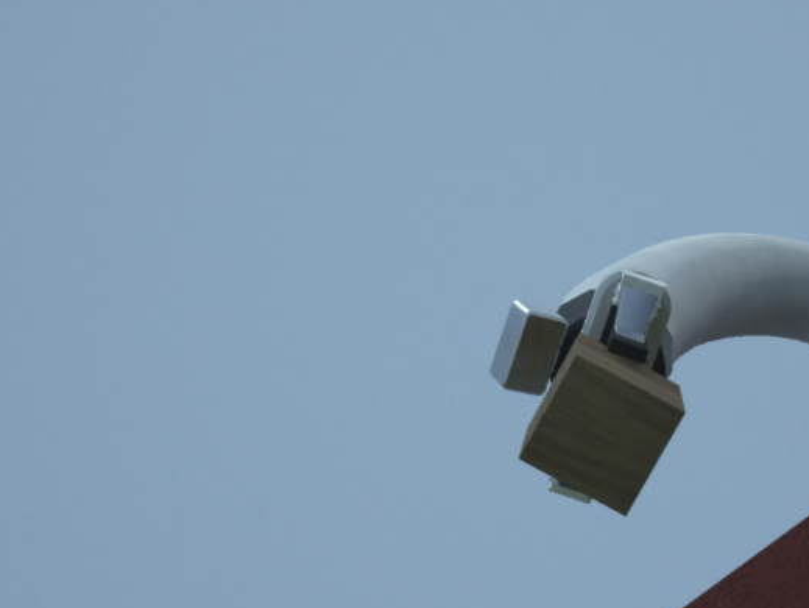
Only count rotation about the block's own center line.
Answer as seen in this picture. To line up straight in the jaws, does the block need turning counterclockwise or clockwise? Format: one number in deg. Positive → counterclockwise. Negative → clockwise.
10
